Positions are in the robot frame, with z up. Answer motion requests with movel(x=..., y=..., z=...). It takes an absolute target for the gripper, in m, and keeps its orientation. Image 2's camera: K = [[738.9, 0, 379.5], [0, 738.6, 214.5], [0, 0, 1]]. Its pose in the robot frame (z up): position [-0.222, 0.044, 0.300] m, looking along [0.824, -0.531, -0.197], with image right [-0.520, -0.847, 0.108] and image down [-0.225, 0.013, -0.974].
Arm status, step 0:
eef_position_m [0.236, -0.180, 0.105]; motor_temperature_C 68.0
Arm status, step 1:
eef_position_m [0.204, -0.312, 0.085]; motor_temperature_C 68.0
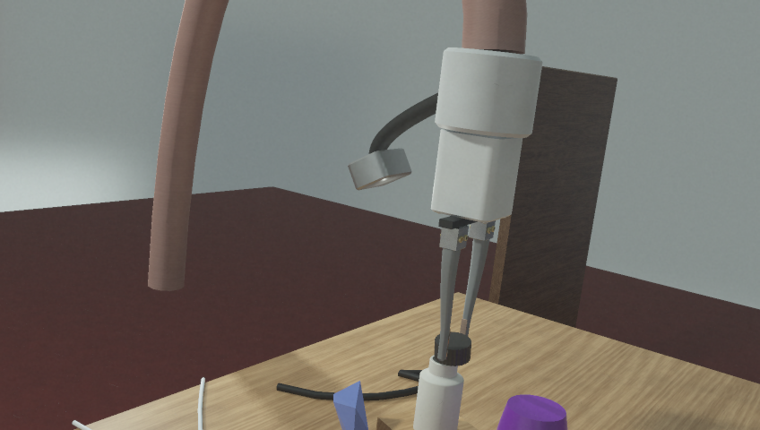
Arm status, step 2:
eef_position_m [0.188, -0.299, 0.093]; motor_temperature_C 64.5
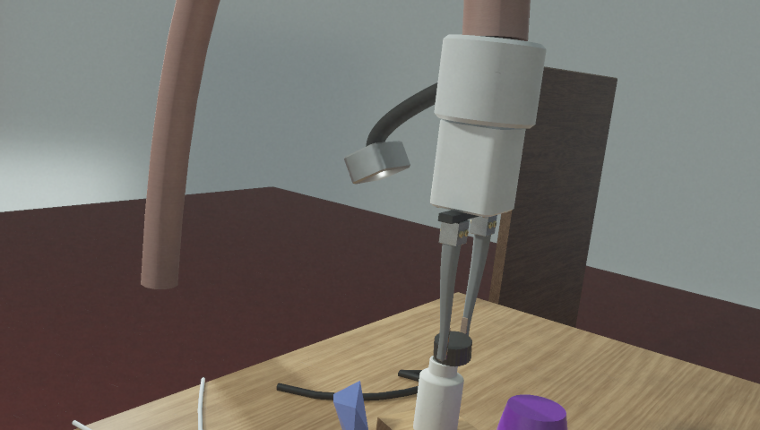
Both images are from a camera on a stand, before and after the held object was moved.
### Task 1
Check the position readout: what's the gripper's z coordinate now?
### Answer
0.093

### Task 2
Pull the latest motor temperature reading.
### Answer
64.5 C

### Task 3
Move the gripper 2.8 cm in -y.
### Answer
movel(x=0.188, y=-0.327, z=0.093)
